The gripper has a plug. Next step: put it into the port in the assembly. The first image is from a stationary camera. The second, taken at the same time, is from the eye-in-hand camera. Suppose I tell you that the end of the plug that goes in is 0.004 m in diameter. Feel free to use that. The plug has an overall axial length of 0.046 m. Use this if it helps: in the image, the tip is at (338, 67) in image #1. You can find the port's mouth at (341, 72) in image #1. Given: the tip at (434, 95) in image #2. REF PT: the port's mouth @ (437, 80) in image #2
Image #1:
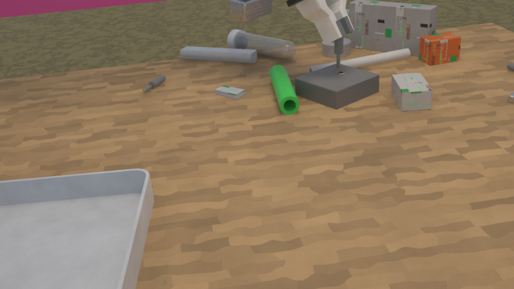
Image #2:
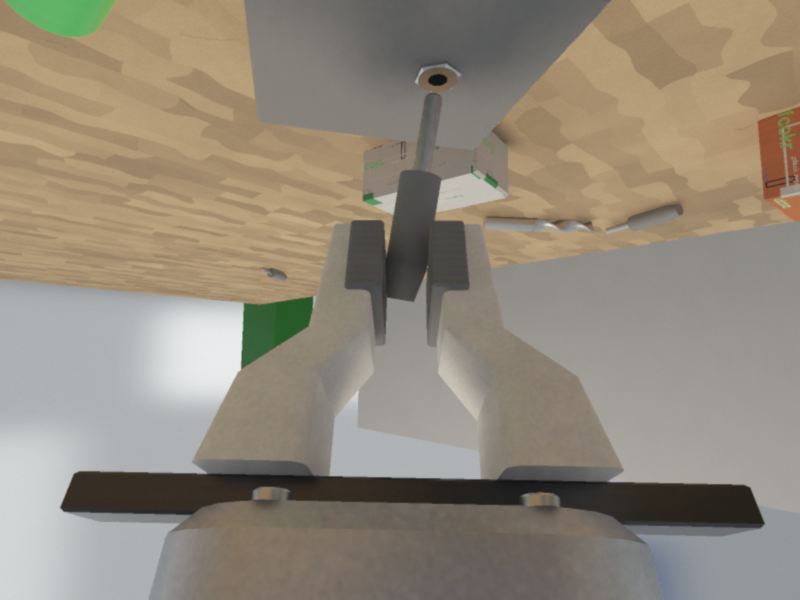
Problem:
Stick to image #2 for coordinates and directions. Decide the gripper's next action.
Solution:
Tilt the plug's tail end 9° to the right and 7° nearer to the camera, pivoting on its tip. Move the plug 1 mm to the right and 3 mm further from the camera. Then guide it straight in.

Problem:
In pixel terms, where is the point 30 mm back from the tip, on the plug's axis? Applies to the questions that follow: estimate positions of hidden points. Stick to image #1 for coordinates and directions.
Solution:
(338, 42)

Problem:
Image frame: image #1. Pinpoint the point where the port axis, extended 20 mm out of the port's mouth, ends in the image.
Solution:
(340, 54)

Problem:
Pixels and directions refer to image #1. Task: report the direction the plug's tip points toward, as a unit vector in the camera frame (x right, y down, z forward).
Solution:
[0.06, 0.79, 0.61]

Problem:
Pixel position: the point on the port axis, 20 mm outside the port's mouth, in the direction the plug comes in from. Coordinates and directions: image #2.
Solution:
(437, 164)

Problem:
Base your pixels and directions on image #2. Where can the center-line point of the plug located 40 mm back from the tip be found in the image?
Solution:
(404, 274)

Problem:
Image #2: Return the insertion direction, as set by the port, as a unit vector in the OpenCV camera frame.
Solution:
[0.01, -0.99, 0.11]

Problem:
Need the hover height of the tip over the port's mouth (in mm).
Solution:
6 mm

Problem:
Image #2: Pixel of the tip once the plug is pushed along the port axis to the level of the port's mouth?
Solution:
(434, 72)

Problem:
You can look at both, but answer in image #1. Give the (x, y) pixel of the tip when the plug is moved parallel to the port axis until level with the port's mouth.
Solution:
(338, 72)
